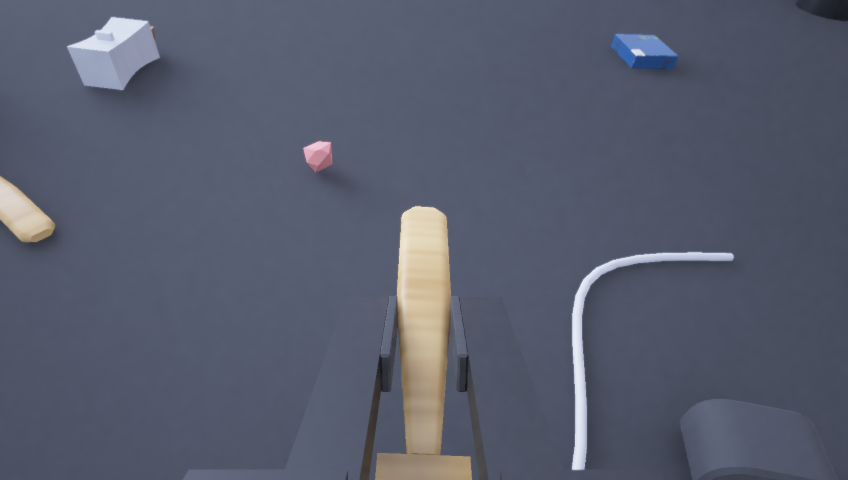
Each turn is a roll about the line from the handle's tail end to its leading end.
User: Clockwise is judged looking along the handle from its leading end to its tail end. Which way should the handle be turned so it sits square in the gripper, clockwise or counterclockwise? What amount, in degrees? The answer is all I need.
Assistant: 4° clockwise
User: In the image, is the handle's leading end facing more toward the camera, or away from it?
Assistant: Away
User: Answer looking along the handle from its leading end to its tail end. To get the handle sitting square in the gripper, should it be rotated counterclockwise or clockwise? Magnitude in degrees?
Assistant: 4° clockwise
